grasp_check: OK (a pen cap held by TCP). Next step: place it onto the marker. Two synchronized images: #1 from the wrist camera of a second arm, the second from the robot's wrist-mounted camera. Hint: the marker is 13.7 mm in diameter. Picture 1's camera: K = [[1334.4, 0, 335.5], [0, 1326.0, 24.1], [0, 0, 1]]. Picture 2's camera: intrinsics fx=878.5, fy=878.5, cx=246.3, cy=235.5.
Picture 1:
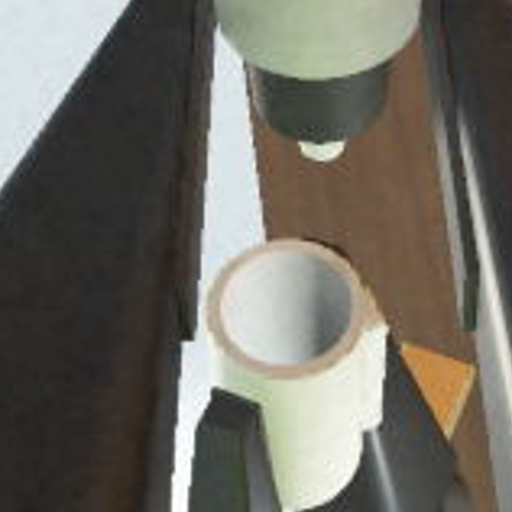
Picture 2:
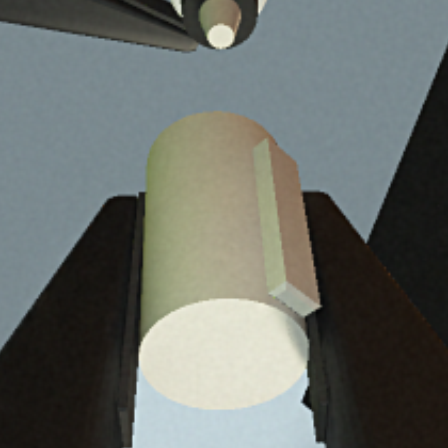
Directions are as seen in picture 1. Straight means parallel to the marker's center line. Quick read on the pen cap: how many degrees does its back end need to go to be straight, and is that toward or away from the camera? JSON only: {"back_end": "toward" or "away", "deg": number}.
{"back_end": "toward", "deg": 2}
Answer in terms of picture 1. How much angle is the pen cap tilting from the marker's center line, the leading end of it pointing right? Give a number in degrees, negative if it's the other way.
1
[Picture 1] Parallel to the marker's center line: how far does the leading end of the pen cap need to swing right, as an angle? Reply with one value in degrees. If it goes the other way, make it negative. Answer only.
-1
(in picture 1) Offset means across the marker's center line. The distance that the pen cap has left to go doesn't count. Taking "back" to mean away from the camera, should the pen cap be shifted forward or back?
forward
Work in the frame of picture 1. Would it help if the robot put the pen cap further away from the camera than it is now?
No
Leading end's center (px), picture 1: [286, 305]
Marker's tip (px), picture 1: [322, 144]
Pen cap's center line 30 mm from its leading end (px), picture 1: [290, 430]
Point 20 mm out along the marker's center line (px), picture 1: [326, 263]
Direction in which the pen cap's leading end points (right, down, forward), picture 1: [0.01, -0.69, -0.73]
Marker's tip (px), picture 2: [220, 36]
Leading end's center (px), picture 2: [214, 166]
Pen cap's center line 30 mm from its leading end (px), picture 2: [223, 333]
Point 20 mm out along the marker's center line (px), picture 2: [223, 104]
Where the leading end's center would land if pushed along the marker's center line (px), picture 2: [211, 61]
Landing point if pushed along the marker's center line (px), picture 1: [274, 141]
